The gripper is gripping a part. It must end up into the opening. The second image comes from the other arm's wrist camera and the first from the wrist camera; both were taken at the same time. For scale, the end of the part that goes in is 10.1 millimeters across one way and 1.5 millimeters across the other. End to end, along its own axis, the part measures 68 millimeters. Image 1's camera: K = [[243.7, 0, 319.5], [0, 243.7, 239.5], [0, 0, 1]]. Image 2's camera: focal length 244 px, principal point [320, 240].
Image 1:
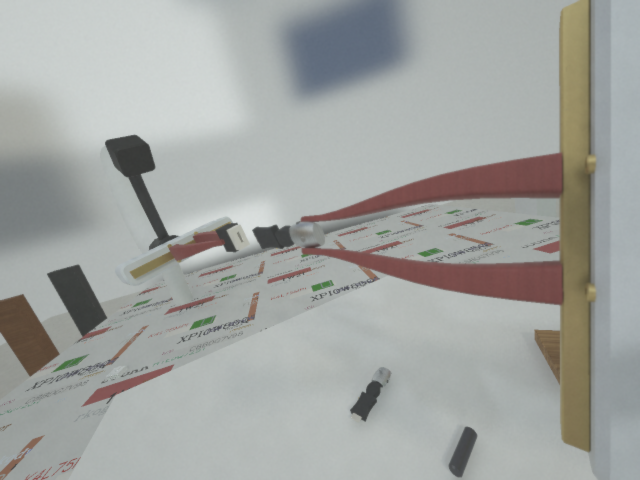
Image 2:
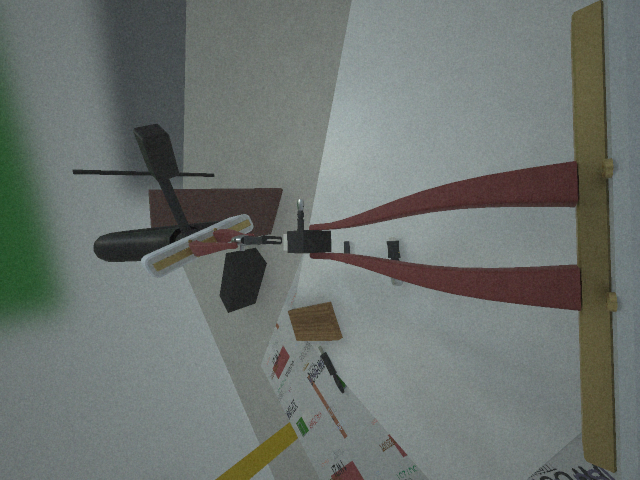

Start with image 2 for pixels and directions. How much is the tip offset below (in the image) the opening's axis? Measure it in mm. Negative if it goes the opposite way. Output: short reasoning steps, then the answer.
Tip at [276, 240], opening at [295, 241]
Gap along the axis ≈ 26.7 mm
Pushed straight in, it lands at [295, 239]
Its miss has a component of 2.6 px toward the top of the picture
Scale that way ≈ 1.46 px/mm
Offset = 2.6 / 1.46 = 1.8 mm
So: -1.8

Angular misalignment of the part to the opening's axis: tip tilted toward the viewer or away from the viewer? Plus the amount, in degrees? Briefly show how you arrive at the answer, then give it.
Tip at [276, 240]
50 mm back along its center line: [246, 240]
If it were straight, that would be at [248, 241]
The difference has a component of 1.8 px toward the viewer
At about 1.03 px/mm, that's 1.8 / 1.03 = 1.7 mm
Its rear end leans asin(1.7 / 50) = 2° that way, so its tip points away from the viewer
So: Away, 2°

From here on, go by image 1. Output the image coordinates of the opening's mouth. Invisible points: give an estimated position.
[240, 237]

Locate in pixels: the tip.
[256, 238]

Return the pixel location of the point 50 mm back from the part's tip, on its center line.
[298, 235]

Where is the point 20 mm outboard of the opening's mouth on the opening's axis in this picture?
[253, 237]

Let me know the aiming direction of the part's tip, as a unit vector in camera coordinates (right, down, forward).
[-0.72, 0.03, 0.69]

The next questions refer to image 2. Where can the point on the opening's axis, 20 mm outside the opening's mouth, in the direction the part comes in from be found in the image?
[280, 242]

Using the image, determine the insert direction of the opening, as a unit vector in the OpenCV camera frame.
[0.65, -0.02, -0.76]

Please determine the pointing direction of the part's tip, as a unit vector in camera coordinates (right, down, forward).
[0.67, -0.01, -0.74]

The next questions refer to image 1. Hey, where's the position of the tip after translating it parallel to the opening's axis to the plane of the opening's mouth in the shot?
[238, 238]
